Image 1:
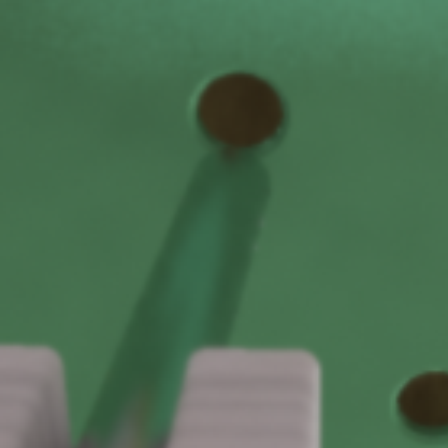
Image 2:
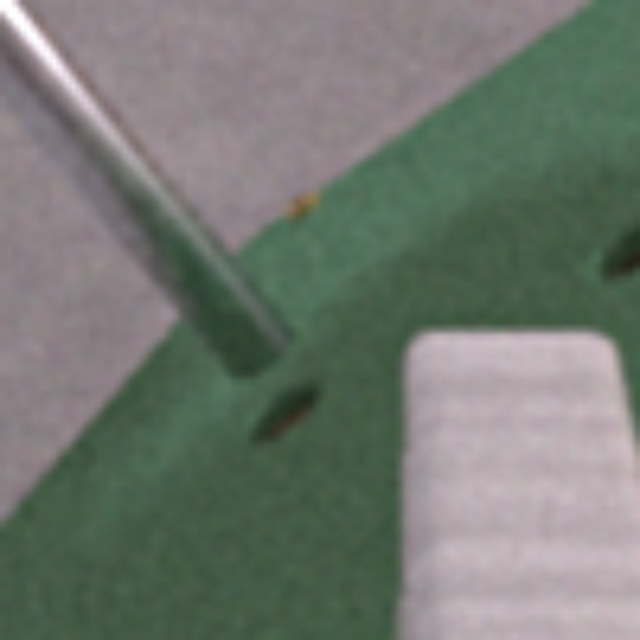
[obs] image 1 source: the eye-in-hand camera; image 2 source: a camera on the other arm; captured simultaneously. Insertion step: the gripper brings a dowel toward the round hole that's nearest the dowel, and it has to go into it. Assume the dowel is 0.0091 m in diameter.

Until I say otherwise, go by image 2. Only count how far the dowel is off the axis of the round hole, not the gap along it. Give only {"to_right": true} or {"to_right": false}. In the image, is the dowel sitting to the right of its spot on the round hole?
{"to_right": true}

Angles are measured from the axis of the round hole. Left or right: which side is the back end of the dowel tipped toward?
Left

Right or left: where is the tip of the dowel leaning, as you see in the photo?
right

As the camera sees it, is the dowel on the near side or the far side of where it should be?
the near side
